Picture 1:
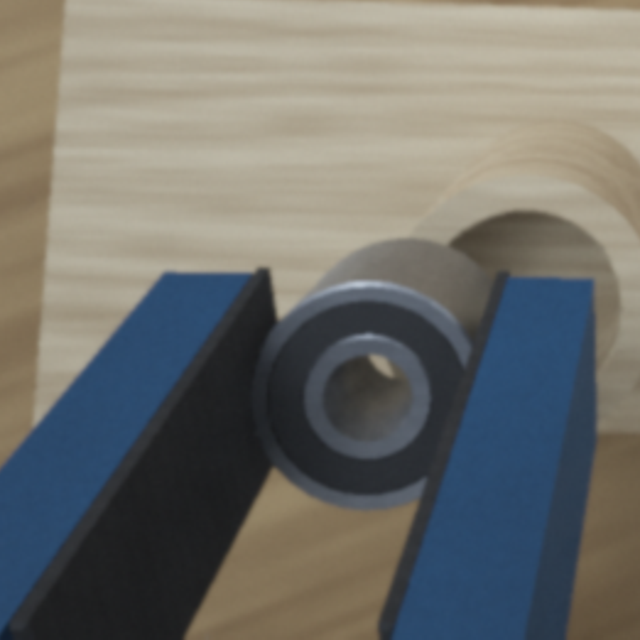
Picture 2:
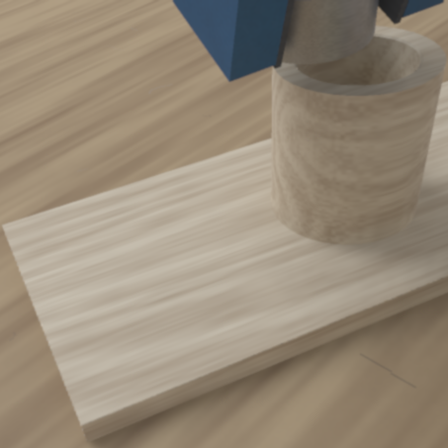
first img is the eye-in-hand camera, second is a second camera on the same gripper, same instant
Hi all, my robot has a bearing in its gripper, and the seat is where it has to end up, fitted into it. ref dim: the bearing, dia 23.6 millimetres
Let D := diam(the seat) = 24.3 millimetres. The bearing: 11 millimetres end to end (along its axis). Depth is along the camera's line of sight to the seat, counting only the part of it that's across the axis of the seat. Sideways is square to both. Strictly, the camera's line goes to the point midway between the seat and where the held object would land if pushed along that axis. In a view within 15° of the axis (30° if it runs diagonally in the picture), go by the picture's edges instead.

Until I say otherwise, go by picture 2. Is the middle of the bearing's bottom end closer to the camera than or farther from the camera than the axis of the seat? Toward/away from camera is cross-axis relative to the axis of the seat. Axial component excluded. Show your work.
Picture 2: leading end at (309, 31), seat at (356, 57)
Picture 1: leading end at (406, 340), seat at (521, 312)
Let g be the gap along the axis, d the offset away from picture 2's camera, and s the offset to the right in picture 2
s ≈ -9.4 mm
In picture 2 it looks 4.5 mm out along the axis: 0.92 g + 0.39 d + 0.01 s = 4.5
In picture 1 it looks 6.4 mm out along the axis: 0.38 g - 0.88 d + 0.28 s = 6.4
Solving: g = 7.9 mm, d = -6.9 mm
So: Closer
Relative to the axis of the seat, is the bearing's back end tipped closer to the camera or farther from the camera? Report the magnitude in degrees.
6° closer
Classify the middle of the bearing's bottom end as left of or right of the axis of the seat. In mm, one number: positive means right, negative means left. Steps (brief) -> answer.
Leading end at (309, 31), seat at (356, 57)
Gap along the axis ≈ 8.0 mm
Pushed straight in, it lands at (307, 72)
Its miss has a component of 48.8 px left
Scale that way ≈ 5.2 px/mm
Offset = 48.8 / 5.2 = 9.4 mm
So: -9.4
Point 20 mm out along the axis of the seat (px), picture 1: (491, 391)
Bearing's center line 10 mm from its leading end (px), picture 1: (373, 390)
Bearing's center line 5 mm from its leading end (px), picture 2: (310, 4)
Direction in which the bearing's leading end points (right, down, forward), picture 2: [0.13, 0.65, 0.75]
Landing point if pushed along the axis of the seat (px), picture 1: (424, 312)
